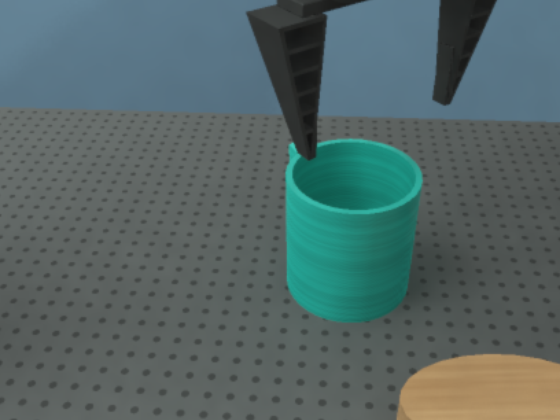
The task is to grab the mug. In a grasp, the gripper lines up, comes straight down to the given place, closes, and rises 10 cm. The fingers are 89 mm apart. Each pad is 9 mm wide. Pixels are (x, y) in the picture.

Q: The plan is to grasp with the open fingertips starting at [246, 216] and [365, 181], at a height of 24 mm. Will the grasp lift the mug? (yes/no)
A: yes
